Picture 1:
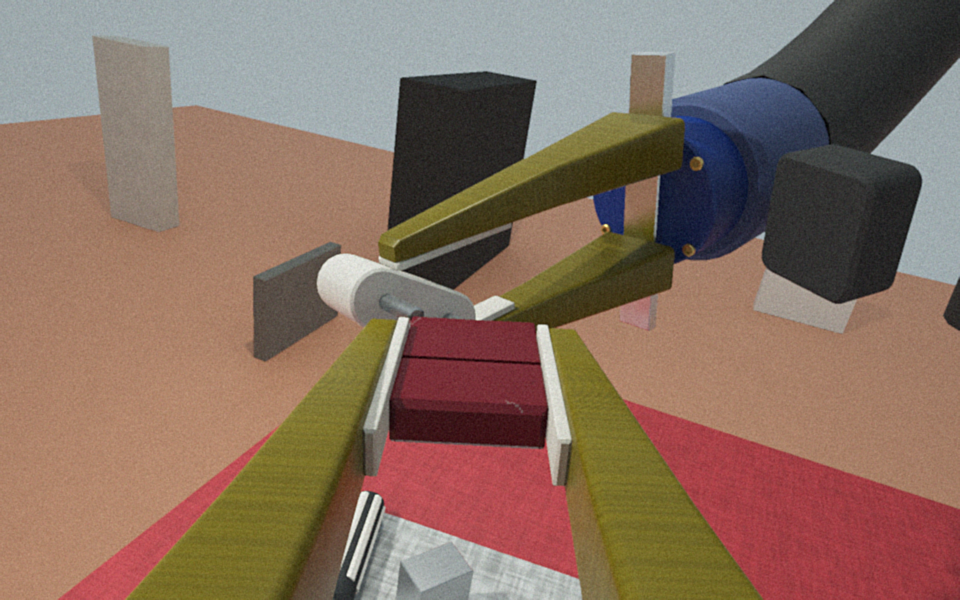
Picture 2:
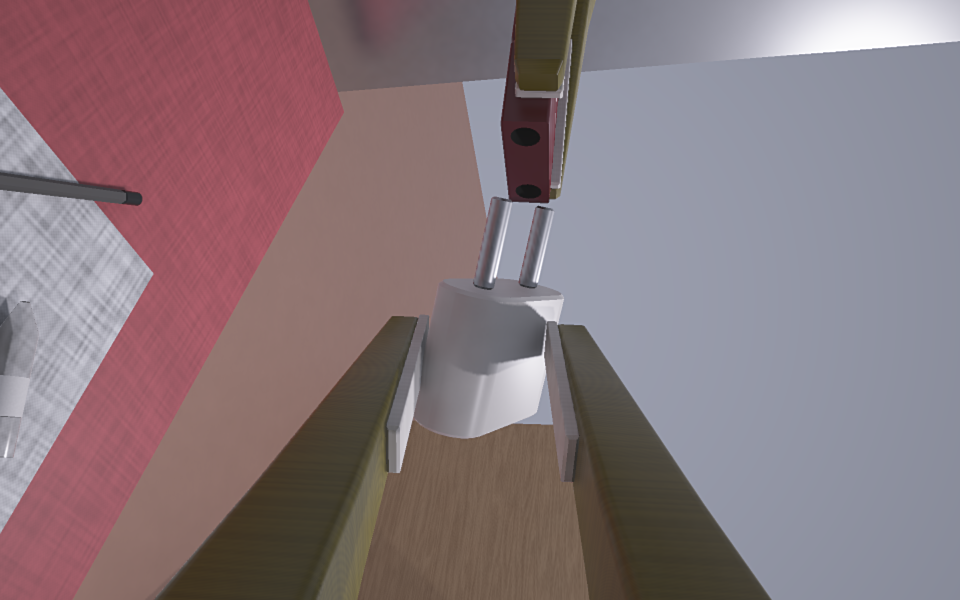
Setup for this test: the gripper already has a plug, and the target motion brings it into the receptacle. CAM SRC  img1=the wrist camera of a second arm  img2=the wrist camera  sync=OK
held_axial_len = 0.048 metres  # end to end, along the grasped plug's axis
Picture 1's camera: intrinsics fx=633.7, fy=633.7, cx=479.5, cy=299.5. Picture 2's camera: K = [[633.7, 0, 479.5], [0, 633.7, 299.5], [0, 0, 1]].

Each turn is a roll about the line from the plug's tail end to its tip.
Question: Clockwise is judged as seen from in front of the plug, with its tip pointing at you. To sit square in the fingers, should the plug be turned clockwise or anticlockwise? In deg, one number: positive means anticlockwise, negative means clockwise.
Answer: 32

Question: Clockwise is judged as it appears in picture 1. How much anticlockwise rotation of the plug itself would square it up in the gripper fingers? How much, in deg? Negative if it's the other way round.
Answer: 32

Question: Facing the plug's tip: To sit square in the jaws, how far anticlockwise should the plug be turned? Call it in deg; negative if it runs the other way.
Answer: 32
